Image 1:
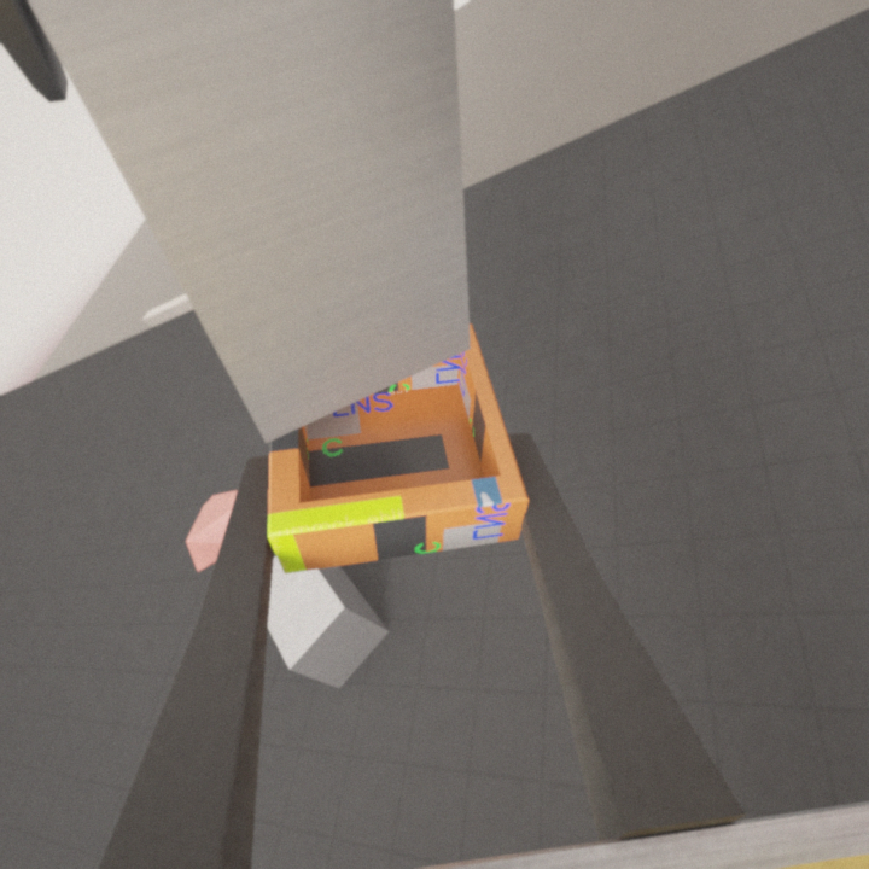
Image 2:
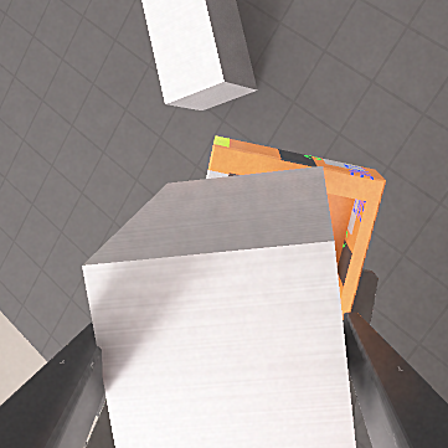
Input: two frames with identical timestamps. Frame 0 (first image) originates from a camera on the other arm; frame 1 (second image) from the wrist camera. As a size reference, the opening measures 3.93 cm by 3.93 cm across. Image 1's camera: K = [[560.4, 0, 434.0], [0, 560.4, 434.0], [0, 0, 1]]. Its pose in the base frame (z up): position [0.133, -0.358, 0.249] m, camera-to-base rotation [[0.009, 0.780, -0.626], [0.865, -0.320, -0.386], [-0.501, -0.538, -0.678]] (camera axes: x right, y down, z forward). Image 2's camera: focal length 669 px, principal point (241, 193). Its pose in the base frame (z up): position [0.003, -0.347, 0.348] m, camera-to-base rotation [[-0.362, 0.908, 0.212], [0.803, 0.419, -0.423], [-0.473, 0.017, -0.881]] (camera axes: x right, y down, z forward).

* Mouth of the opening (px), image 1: (390, 413)
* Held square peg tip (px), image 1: (330, 330)
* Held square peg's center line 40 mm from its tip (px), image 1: (261, 105)
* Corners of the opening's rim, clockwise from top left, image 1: (296, 360), (461, 342), (500, 475), (299, 503)
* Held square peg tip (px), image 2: (253, 249)
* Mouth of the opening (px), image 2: (282, 252)
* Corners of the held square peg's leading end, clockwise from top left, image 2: (167, 183), (322, 165), (338, 315), (189, 328)
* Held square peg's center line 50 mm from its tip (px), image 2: (233, 330)
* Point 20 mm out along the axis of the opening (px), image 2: (287, 277)
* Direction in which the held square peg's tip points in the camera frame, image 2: [0.09, -0.21, 0.97]
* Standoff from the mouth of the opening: 20.0 mm
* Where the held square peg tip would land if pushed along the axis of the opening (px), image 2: (252, 227)
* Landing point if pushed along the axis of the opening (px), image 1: (342, 400)

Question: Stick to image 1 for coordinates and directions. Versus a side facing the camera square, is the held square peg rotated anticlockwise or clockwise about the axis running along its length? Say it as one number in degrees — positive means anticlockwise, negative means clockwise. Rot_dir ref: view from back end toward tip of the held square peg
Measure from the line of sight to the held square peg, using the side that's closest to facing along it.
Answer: 11

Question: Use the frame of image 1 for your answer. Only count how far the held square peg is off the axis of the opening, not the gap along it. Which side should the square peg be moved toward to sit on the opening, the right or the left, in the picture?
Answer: right

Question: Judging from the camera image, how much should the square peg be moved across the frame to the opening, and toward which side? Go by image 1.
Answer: 9.9 mm toward the right

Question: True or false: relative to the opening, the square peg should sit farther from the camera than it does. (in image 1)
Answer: False

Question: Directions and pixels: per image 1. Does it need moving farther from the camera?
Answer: No.

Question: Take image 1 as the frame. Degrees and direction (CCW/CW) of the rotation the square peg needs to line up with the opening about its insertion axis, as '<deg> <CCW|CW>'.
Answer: 20 CW

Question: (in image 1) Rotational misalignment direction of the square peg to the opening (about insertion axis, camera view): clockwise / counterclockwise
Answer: counterclockwise

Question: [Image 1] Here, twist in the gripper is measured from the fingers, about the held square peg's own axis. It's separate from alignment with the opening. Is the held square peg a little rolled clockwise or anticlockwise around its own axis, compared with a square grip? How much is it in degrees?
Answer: Anticlockwise, 9°
